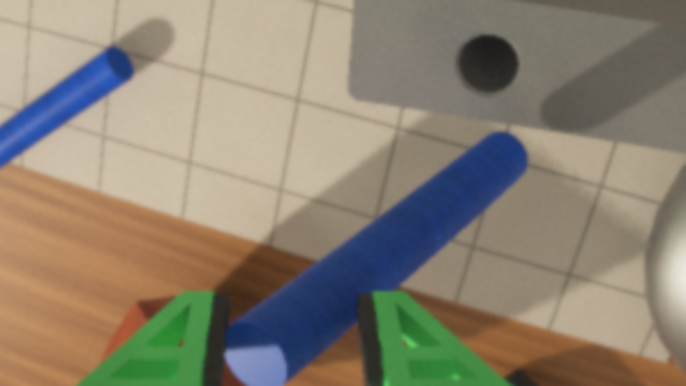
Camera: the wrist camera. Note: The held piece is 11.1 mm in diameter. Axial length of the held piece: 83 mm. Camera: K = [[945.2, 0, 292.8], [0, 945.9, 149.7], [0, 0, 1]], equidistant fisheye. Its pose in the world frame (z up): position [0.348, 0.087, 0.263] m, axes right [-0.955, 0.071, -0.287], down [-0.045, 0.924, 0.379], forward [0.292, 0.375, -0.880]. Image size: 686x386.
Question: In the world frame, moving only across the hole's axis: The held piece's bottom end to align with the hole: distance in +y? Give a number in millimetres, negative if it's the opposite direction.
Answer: -16.7
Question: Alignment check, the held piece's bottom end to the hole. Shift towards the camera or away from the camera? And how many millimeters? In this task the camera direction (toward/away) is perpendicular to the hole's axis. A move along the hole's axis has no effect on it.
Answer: Towards, 15.3 mm
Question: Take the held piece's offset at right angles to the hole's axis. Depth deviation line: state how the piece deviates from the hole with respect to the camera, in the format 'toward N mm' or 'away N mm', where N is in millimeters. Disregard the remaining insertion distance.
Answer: away 15.3 mm
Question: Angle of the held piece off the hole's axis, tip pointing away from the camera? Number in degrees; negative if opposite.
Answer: -3
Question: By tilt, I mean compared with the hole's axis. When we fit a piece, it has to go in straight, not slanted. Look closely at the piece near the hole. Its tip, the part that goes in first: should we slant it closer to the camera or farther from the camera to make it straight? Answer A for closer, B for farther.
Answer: B
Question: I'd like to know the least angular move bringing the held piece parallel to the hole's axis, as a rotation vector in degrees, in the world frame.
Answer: [-1, -19, 0]
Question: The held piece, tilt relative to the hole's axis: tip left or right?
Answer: Right
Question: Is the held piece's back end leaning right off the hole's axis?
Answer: No
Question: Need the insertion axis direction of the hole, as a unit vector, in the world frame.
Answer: [0.00, 0.00, -1.00]
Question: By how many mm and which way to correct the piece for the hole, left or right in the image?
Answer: 7.8 mm left
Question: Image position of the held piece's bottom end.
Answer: (503, 157)
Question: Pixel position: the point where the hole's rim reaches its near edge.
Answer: (495, 36)
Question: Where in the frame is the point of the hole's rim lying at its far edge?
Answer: (481, 92)
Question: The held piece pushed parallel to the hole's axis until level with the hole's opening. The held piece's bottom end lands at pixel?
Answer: (507, 140)
